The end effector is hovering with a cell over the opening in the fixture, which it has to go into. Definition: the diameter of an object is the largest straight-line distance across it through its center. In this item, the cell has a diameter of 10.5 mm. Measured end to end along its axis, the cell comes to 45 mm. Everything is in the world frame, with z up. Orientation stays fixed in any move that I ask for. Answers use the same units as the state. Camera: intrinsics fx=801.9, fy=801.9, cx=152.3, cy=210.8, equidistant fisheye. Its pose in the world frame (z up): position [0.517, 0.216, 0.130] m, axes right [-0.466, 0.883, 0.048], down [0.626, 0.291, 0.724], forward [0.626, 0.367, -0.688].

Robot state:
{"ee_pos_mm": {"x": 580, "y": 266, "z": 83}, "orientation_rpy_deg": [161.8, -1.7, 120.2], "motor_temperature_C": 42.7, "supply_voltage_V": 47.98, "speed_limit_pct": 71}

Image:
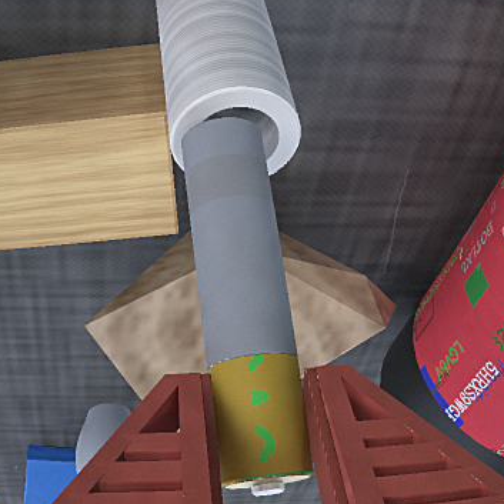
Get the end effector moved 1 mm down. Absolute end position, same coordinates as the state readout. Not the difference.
{"x": 580, "y": 266, "z": 82}

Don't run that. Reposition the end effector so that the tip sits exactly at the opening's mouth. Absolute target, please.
{"x": 582, "y": 270, "z": 80}
